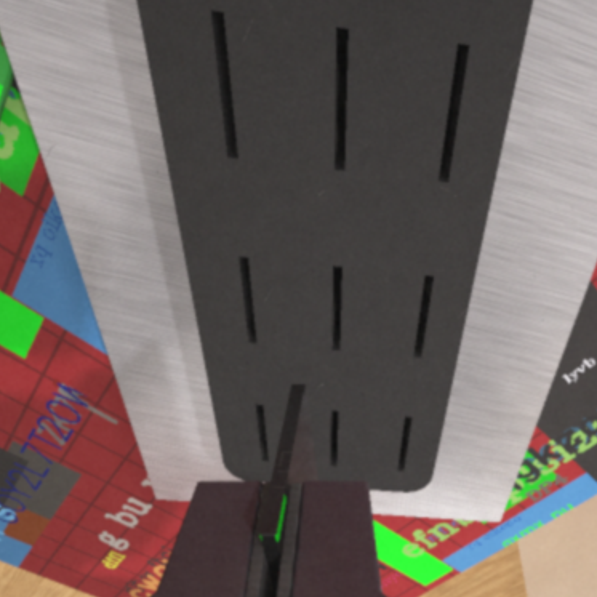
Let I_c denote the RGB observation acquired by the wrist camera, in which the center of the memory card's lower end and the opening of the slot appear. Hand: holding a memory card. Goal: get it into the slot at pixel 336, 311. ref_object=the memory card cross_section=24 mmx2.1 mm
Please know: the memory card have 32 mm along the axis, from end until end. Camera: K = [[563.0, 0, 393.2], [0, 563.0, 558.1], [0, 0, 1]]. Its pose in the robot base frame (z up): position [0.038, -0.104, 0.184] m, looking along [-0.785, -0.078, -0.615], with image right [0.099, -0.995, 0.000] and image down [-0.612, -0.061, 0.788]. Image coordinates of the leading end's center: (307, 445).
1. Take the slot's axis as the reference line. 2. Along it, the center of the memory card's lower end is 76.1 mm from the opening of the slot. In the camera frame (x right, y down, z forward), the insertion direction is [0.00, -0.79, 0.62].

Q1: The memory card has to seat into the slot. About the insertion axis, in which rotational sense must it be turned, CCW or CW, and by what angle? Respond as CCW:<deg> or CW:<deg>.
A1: CW:6
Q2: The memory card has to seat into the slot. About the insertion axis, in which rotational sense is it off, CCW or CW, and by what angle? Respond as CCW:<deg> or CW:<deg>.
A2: CCW:6
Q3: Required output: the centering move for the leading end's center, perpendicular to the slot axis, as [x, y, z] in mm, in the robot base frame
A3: [-17.1, -0.6, 0.0]
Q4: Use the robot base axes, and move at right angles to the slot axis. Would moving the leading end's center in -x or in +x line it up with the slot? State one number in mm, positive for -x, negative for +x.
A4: 17.1
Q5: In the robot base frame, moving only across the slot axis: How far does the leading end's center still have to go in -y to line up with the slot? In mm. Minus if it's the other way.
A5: 0.6
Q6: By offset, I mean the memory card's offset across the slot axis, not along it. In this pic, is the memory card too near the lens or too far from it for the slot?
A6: Too near
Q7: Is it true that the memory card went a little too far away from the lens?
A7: No
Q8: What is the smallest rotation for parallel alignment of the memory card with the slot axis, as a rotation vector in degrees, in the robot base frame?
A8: [0, -2, 0]
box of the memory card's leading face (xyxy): [291, 383, 320, 496]
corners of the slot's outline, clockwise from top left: (332, 265), (342, 266), (340, 350), (331, 350)
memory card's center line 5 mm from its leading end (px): (304, 464)
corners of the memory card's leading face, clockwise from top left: (291, 383), (305, 383), (320, 496), (309, 496)
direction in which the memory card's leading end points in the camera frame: [0.00, -0.76, 0.65]
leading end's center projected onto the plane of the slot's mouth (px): (335, 246)
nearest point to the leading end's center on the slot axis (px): (312, 512)
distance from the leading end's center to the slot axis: 17.1 mm
